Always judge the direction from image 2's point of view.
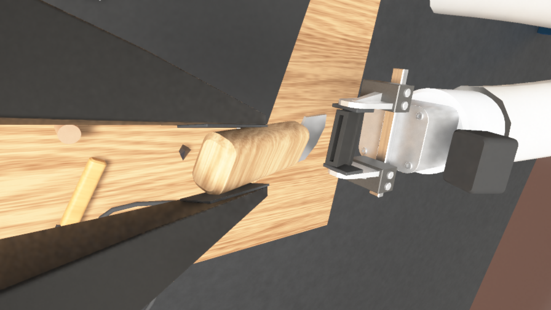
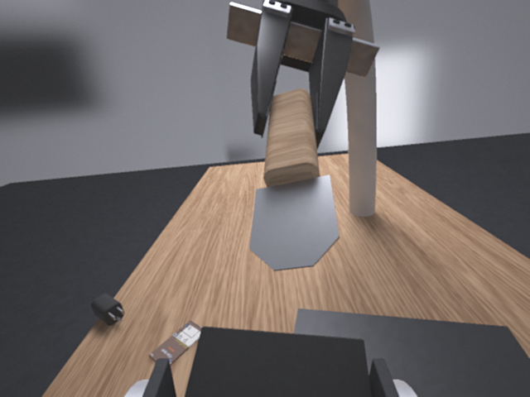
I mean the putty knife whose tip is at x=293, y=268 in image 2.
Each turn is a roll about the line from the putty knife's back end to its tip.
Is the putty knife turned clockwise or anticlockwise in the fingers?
Anticlockwise

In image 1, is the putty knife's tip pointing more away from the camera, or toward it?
Away
